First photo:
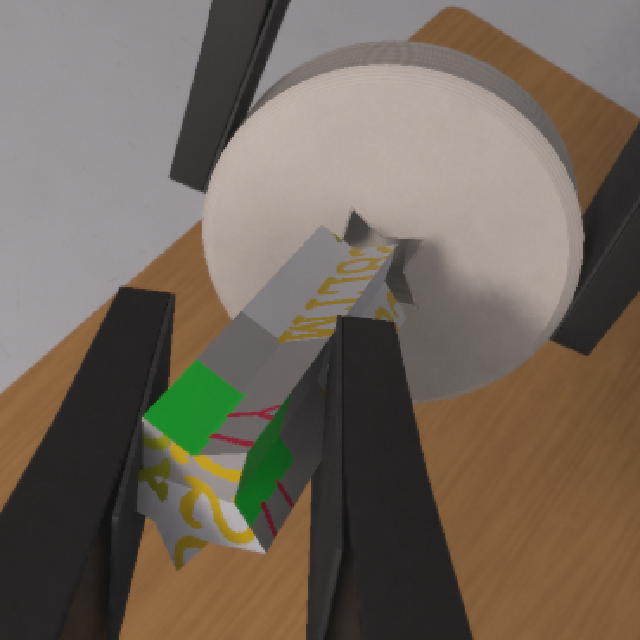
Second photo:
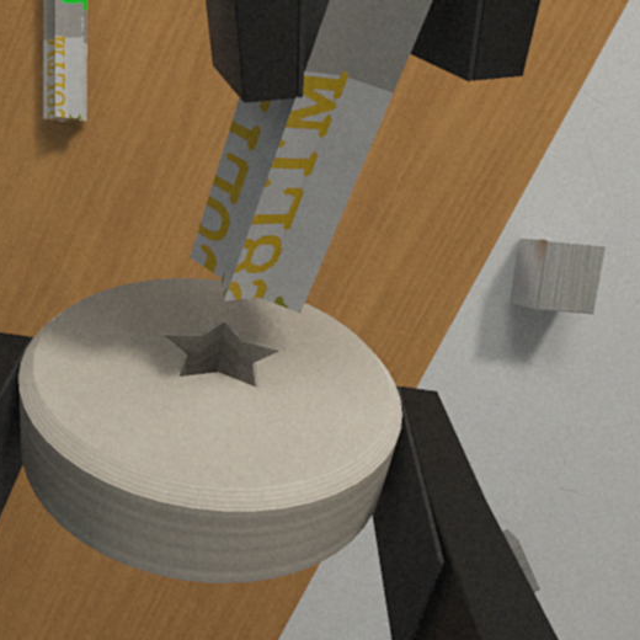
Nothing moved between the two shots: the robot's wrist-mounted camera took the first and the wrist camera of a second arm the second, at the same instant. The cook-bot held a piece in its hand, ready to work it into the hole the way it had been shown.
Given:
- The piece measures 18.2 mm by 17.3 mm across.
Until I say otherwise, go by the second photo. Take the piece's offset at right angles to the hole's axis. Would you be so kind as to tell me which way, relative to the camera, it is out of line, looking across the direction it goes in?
Toward the camera

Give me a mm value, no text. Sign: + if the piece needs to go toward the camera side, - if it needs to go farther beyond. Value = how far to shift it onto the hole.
-5.2

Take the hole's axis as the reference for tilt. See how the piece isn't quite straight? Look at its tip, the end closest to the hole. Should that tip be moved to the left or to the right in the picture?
Right

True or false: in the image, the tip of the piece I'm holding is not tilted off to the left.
False

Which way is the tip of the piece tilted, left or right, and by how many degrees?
Left, 10 degrees

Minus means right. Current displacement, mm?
-3.1 mm

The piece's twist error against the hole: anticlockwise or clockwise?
The twist error is anticlockwise.

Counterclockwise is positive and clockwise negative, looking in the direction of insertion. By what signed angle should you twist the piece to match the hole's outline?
-14°
